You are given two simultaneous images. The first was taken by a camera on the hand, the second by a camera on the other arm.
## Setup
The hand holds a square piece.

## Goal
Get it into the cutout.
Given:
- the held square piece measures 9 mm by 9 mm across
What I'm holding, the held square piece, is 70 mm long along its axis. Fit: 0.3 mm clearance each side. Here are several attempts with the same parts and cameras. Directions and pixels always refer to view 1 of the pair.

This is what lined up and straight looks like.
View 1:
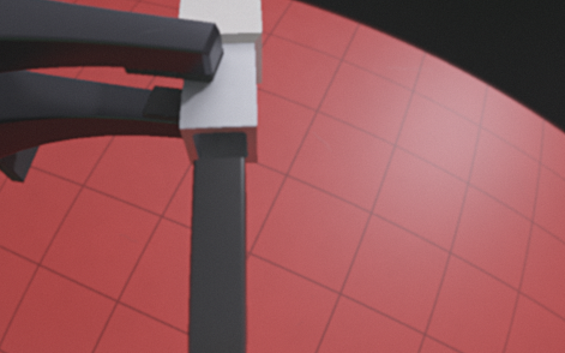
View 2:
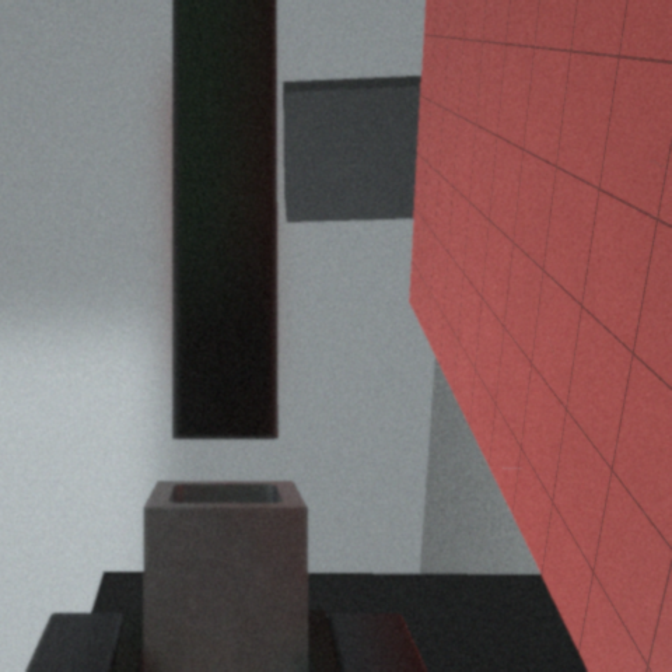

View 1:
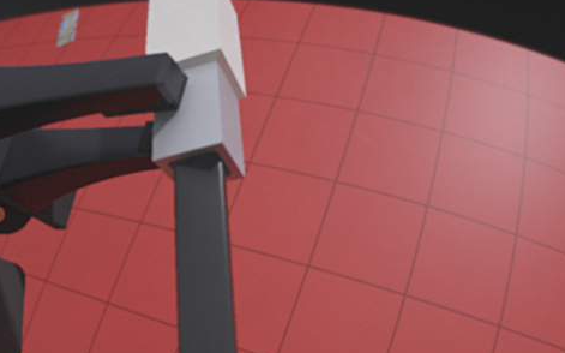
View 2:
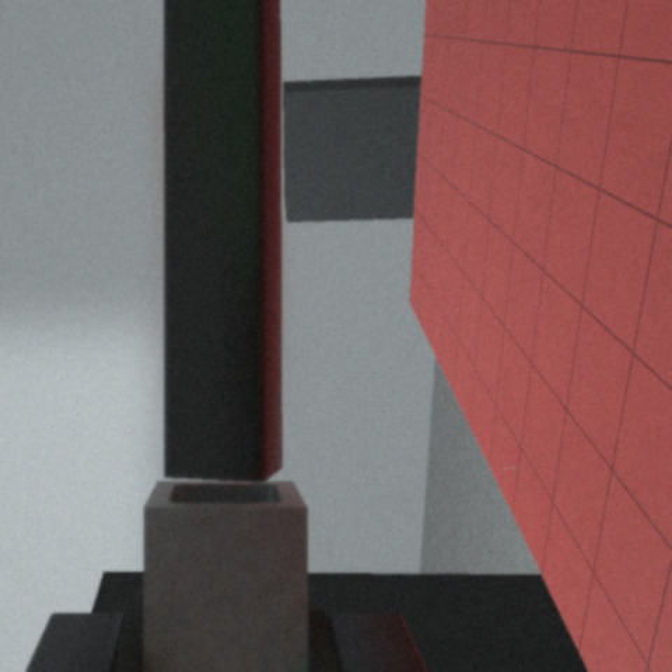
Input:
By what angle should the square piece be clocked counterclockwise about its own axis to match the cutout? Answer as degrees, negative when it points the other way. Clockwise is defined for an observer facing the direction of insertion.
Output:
+14.9
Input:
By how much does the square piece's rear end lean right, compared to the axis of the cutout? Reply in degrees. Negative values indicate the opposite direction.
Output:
0.0
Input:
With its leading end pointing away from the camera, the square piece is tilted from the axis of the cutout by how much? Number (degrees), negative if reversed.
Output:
0.0
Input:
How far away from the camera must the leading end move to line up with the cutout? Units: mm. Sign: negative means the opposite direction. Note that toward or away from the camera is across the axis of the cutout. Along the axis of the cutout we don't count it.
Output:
0
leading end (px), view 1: [201, 177]
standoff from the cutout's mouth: 2 mm

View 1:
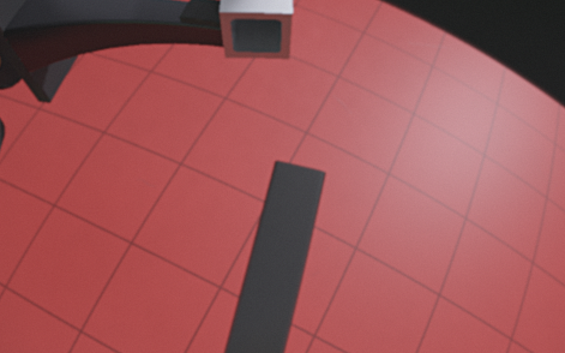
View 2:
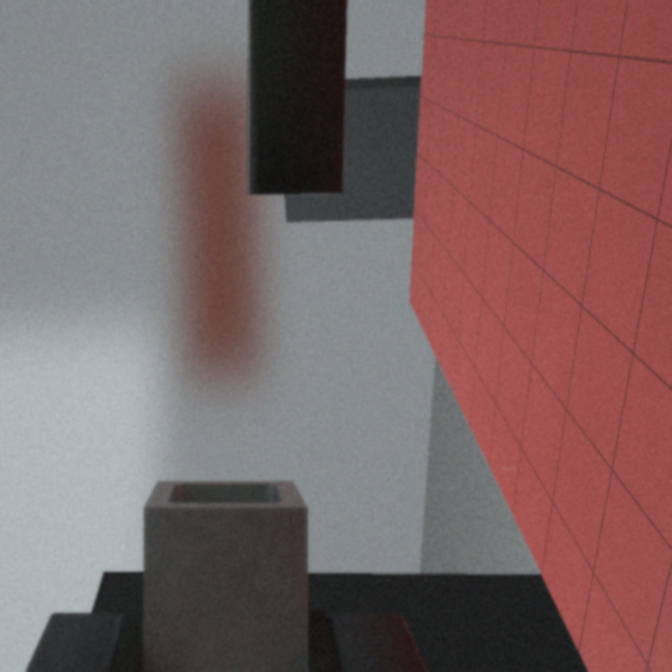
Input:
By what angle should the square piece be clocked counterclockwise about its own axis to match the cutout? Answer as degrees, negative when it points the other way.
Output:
0.0
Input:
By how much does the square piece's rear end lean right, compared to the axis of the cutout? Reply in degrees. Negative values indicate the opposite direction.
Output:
-11.3
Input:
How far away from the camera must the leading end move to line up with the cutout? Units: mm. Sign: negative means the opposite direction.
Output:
-7
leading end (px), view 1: [298, 177]
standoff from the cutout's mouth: 28 mm

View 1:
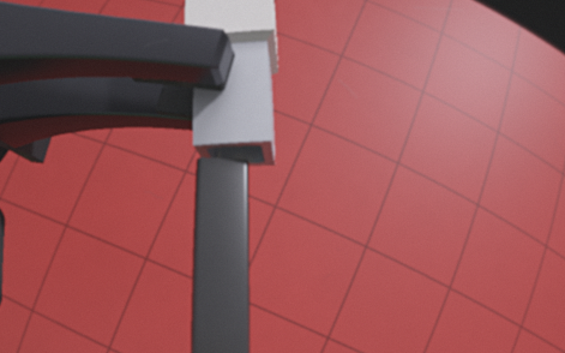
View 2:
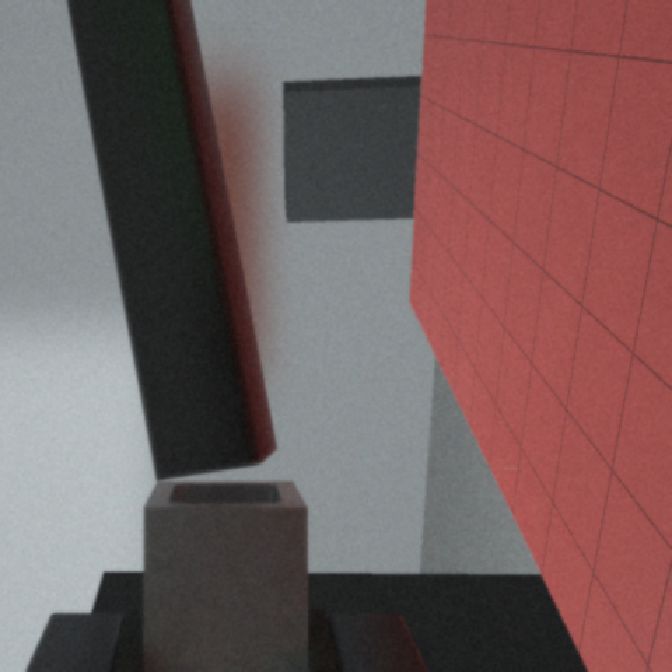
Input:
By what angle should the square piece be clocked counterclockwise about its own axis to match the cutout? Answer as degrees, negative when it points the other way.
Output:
+14.0
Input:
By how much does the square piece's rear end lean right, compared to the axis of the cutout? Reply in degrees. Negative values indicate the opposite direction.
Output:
-0.9
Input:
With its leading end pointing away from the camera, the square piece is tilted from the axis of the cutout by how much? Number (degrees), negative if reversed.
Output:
+10.7
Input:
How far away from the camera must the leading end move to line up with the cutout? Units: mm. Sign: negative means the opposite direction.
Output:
0
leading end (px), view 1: [220, 170]
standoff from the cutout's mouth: 3 mm

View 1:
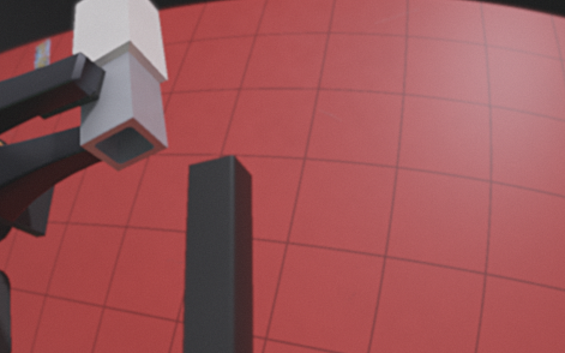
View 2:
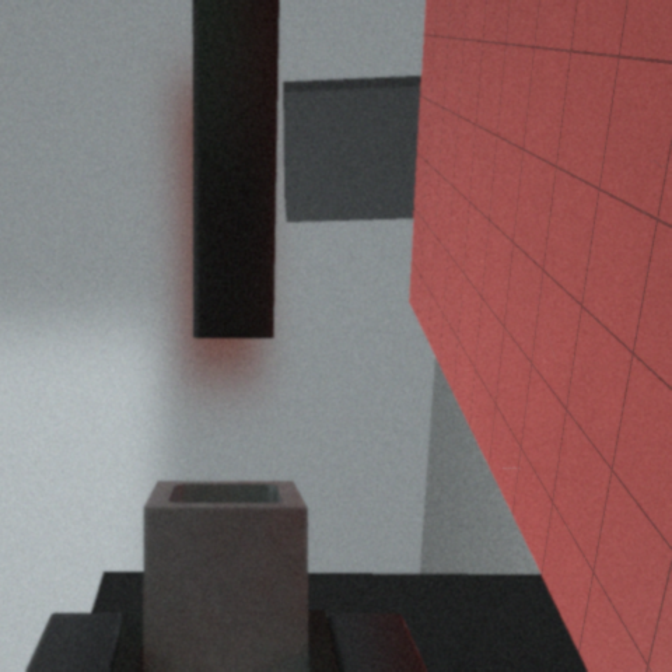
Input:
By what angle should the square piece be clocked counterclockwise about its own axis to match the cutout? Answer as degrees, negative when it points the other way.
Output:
-0.9
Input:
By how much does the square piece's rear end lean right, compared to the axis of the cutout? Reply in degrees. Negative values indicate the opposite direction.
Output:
-9.8
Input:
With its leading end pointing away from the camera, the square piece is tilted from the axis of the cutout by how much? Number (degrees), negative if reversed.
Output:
-5.4
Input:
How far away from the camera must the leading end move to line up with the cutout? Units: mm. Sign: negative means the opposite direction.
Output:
+8
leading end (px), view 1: [220, 170]
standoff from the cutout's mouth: 15 mm
